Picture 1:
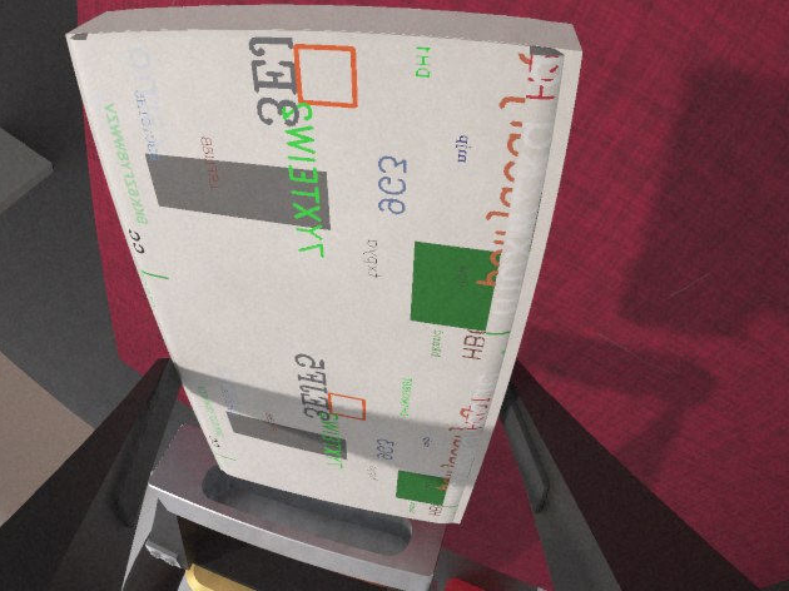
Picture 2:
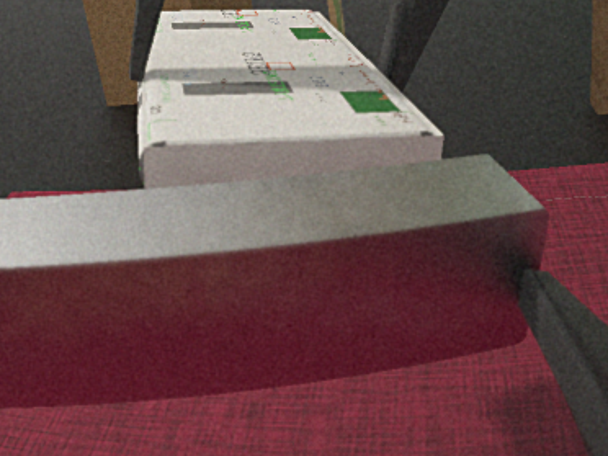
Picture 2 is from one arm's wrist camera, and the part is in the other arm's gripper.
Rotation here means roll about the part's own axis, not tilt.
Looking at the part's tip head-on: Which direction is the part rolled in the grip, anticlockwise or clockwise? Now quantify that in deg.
17 deg anticlockwise
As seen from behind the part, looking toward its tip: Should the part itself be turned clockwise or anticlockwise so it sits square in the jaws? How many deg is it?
17 deg anticlockwise
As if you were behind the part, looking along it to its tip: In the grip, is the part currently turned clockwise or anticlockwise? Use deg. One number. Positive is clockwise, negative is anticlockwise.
17
